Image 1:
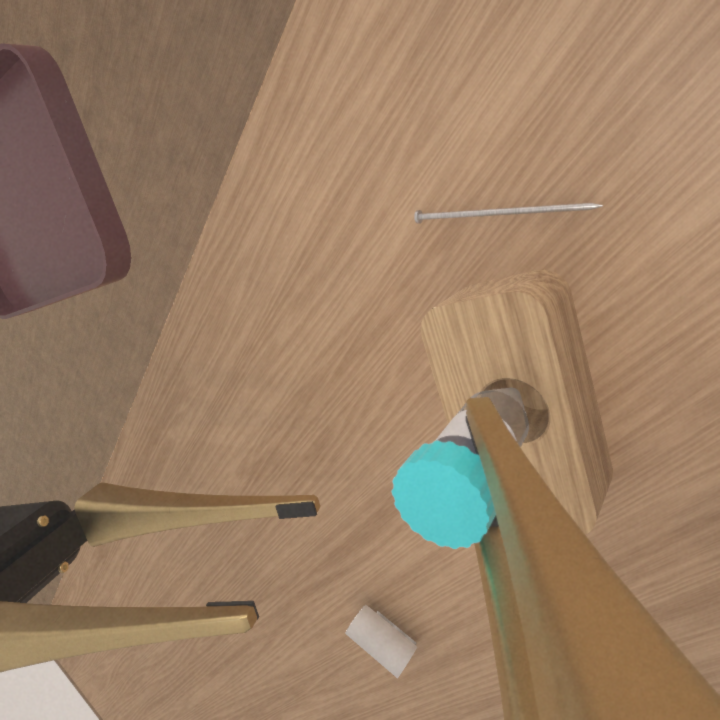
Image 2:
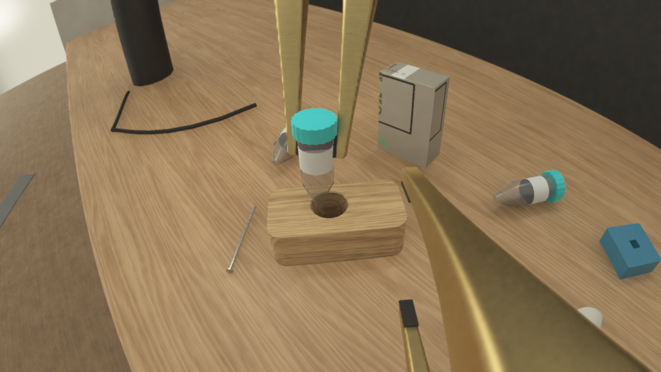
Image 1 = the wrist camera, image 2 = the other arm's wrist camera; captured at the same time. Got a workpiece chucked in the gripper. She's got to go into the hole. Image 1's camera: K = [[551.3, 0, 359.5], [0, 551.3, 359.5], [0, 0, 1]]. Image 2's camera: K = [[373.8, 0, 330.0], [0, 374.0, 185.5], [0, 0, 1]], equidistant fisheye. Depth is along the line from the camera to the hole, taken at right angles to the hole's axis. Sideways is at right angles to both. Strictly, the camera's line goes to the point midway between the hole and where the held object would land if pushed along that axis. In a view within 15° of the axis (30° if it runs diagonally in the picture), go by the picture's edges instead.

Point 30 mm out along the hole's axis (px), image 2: [326, 167]
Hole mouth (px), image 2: [329, 204]
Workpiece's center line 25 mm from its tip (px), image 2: [317, 171]

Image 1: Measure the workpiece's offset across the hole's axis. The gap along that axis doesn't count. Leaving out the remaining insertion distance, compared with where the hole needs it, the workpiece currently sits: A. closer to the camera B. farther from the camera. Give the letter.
A

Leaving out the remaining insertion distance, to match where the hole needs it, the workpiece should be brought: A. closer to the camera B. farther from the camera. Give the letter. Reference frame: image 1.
B
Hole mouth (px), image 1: [511, 412]
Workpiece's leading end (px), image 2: [319, 202]
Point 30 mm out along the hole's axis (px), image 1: [477, 457]
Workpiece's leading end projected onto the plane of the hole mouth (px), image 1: [512, 394]
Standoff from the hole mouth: 0.3 mm
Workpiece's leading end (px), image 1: [512, 394]
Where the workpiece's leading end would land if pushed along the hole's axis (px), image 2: [319, 202]

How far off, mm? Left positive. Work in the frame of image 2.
6.6 mm

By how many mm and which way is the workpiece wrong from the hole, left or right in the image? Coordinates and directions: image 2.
6.6 mm left
